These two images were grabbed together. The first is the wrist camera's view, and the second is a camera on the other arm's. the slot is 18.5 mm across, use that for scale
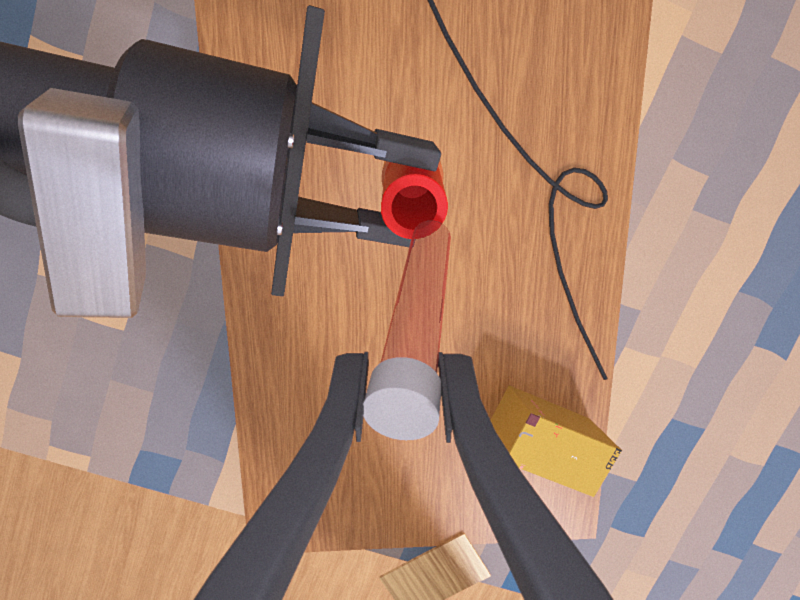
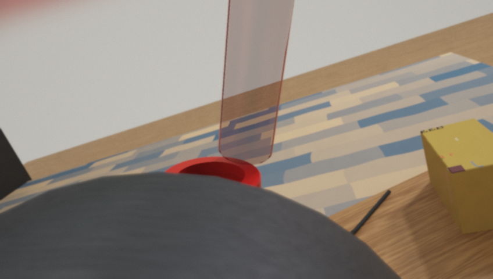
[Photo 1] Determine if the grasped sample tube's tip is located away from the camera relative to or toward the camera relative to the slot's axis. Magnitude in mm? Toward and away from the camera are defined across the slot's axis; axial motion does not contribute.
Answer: 12.1 mm away

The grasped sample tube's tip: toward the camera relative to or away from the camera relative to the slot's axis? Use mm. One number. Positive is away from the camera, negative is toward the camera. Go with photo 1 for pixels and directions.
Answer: +12.1

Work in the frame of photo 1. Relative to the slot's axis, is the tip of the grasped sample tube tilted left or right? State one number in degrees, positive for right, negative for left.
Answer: +8

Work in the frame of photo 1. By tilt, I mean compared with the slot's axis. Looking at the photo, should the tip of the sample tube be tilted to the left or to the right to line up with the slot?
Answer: To the left.

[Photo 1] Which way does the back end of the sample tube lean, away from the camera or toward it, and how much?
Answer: Away from the camera, 4 degrees.

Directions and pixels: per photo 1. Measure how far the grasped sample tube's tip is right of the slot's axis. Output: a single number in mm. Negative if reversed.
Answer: +5.8

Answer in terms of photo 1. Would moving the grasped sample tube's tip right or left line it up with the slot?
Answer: Left
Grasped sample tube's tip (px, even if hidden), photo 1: (431, 236)
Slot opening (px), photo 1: (414, 208)
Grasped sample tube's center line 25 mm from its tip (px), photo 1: (426, 268)
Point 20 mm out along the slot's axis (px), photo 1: (415, 226)
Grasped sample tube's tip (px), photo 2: (244, 152)
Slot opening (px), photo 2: (210, 175)
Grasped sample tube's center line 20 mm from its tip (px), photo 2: (252, 86)
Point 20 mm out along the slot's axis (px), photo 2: (206, 101)
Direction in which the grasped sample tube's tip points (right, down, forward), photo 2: [-0.10, 0.90, 0.43]
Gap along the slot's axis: 2.4 mm
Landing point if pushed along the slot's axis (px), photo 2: (245, 160)
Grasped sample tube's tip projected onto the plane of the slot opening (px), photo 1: (431, 234)
